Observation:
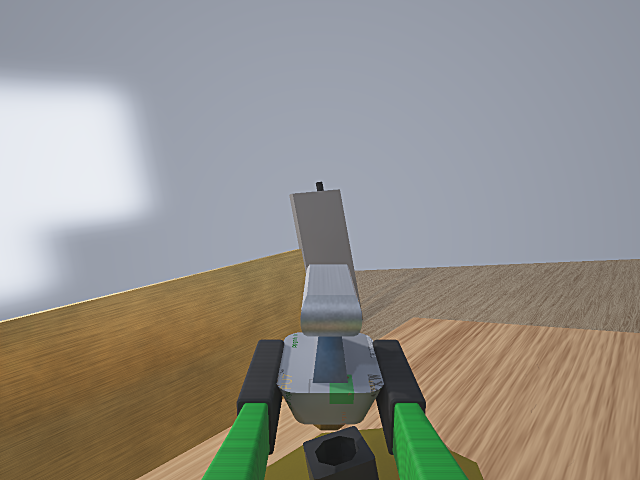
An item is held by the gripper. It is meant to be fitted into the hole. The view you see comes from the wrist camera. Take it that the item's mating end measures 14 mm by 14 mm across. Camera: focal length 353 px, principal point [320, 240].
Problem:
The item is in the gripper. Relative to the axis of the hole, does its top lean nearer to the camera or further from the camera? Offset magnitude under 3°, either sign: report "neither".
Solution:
nearer
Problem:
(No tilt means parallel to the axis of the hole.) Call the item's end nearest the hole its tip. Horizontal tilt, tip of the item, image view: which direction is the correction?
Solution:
Right
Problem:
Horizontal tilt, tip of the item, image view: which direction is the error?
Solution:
Left
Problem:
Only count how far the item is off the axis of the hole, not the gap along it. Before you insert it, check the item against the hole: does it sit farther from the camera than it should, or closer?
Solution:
Farther
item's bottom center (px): [328, 416]
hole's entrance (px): [336, 449]
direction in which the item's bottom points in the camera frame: [0.00, 0.98, 0.20]
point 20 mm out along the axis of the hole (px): [326, 392]
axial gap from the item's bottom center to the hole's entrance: 9.4 mm
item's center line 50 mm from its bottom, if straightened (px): [302, 276]
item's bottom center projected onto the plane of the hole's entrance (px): [333, 442]
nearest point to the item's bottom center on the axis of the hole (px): [331, 423]
